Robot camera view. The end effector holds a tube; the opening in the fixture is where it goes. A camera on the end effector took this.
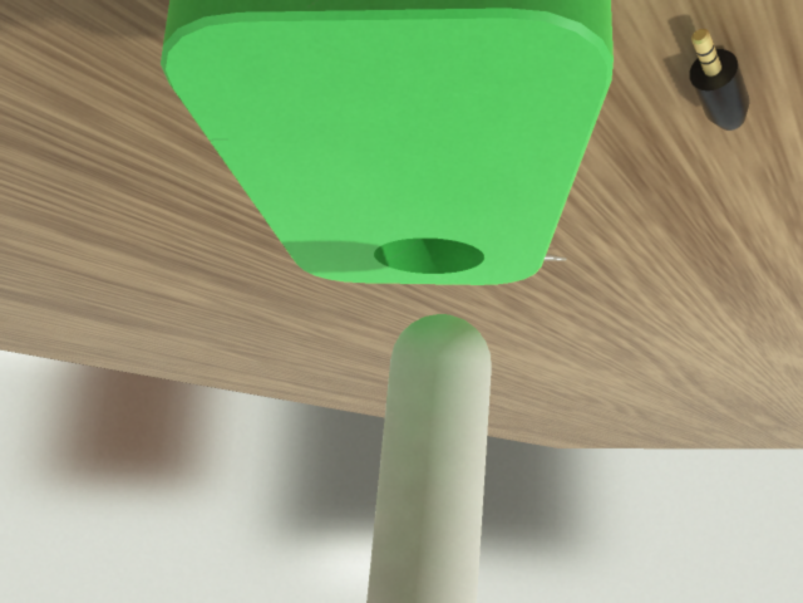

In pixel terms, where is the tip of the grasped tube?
(444, 316)

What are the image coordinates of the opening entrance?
(429, 257)

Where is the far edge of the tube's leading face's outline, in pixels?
(444, 318)

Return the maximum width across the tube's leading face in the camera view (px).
20 px

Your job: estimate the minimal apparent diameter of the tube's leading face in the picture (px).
4 px

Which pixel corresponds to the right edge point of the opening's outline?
(484, 258)

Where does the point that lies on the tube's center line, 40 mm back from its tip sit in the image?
(422, 590)

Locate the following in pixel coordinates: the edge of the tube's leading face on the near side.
(444, 314)

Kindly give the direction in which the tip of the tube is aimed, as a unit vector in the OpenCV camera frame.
[0.09, -0.96, 0.25]

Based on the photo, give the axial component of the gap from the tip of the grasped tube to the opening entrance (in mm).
10.2 mm

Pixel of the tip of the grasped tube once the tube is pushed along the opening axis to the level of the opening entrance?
(446, 254)

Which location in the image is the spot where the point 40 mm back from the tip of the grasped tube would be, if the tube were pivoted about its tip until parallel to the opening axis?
(437, 591)

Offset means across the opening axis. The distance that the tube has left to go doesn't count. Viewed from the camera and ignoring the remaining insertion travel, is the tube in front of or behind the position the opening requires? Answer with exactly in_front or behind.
in_front

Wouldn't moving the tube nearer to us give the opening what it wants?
No

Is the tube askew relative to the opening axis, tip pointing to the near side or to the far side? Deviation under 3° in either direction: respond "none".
none

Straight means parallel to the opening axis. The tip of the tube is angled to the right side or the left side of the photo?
It is angled to the right side.

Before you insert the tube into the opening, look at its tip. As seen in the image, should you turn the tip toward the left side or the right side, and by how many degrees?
The left side, 3 degrees
